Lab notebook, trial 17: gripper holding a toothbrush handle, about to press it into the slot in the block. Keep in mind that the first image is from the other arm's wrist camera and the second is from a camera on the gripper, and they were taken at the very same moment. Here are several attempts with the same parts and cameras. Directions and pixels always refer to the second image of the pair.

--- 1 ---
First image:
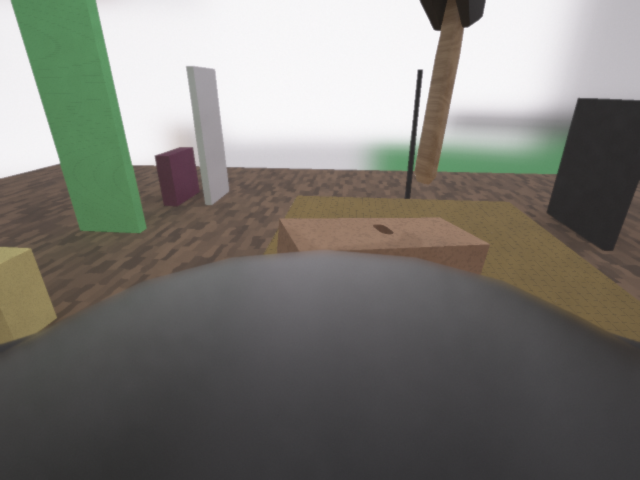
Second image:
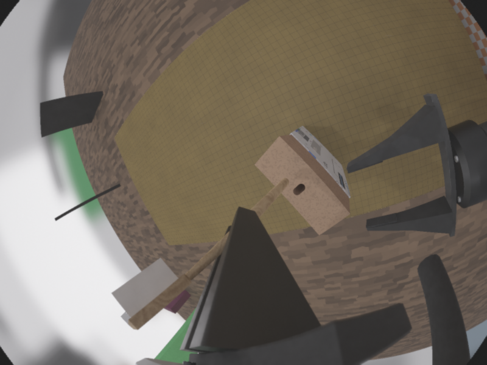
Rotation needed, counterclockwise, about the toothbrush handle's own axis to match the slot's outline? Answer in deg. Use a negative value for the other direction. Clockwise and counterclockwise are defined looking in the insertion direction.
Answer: -1
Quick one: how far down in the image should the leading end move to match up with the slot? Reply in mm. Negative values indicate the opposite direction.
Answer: 13.1
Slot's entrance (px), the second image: (299, 189)
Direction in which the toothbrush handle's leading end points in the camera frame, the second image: [0.50, -0.32, 0.80]

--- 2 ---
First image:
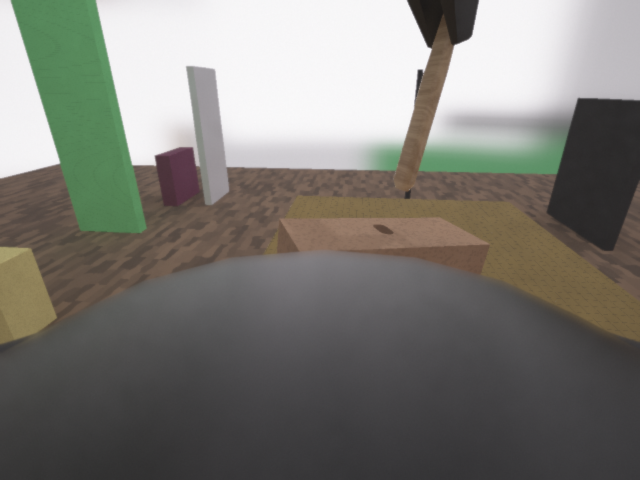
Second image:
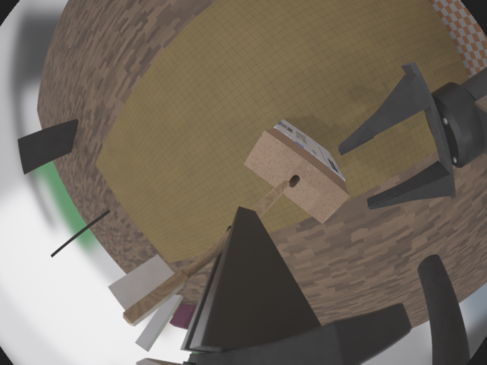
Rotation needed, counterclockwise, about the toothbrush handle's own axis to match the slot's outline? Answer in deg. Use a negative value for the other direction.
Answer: -2
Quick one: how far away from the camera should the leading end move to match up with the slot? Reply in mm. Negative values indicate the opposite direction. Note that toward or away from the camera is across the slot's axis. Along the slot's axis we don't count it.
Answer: 1.6
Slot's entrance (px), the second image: (293, 181)
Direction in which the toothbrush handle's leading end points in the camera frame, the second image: [0.51, -0.30, 0.81]

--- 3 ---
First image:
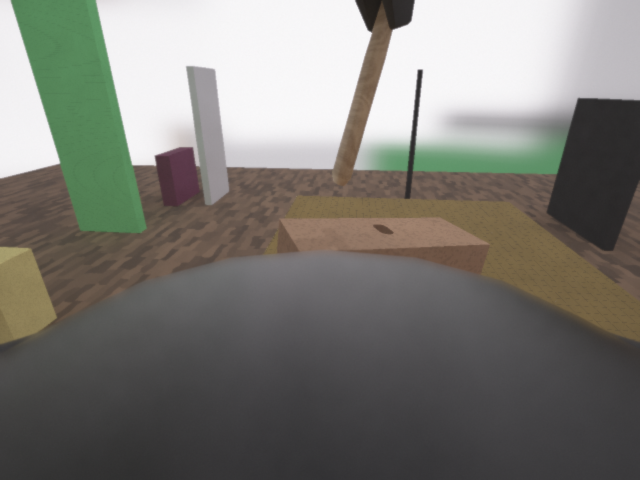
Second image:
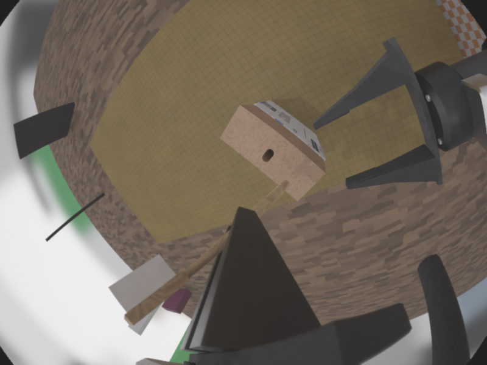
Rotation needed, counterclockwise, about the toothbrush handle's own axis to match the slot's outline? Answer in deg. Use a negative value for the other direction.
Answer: 1
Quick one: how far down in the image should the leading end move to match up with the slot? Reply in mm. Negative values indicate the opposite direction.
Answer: -16.6
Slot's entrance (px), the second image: (268, 155)
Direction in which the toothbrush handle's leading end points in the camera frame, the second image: [0.51, -0.30, 0.81]

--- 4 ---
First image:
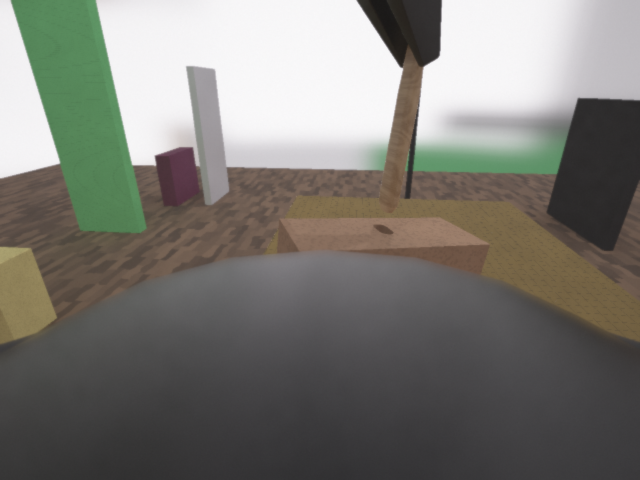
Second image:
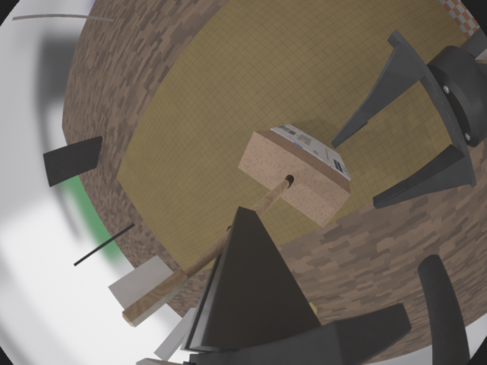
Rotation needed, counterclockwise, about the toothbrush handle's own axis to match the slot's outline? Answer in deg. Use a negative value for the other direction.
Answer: 0
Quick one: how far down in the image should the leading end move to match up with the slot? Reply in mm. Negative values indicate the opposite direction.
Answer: 0.0
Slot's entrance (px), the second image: (288, 181)
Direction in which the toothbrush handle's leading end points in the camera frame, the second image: [0.51, -0.30, 0.81]

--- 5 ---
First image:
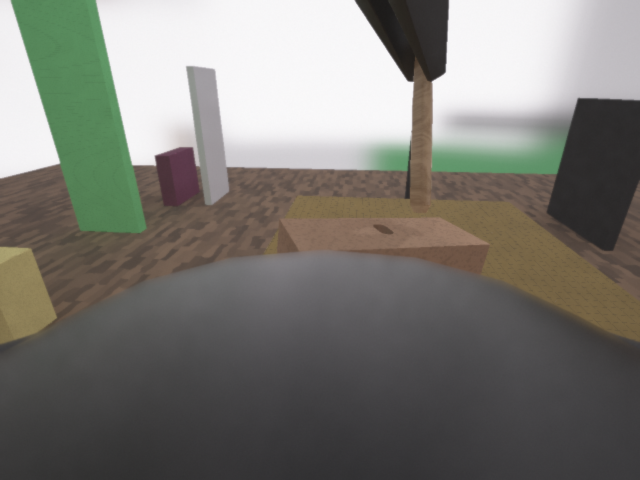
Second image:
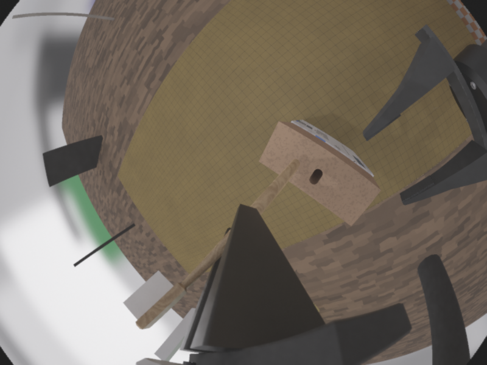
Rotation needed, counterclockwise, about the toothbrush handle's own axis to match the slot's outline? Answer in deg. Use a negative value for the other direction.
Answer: 0
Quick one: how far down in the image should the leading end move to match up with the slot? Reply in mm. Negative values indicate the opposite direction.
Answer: 10.3
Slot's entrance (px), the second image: (315, 176)
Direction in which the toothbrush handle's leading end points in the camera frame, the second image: [0.59, -0.52, 0.62]

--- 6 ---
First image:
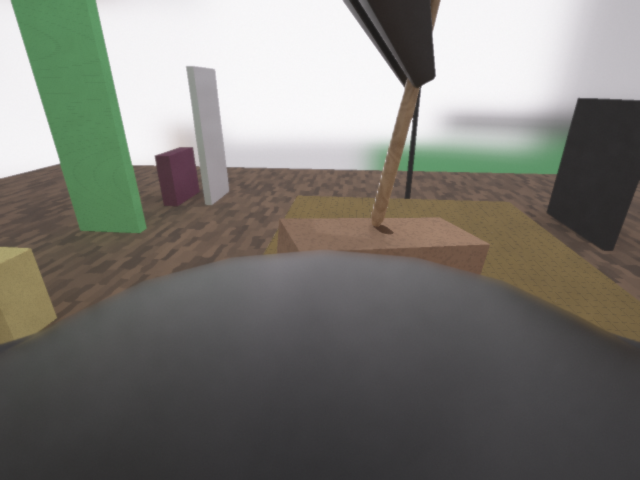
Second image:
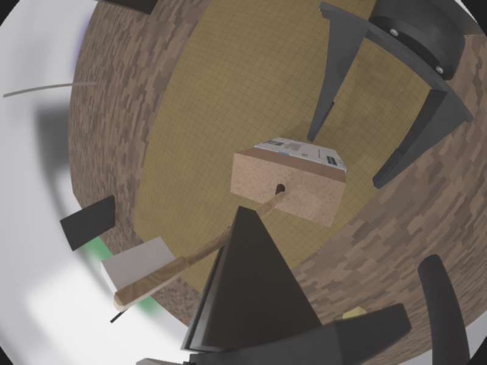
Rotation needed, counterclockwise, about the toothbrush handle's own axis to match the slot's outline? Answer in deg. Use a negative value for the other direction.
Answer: 29
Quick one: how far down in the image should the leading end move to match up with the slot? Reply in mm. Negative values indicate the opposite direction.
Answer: -3.9
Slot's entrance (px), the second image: (280, 191)
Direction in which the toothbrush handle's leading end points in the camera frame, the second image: [0.49, -0.15, 0.86]
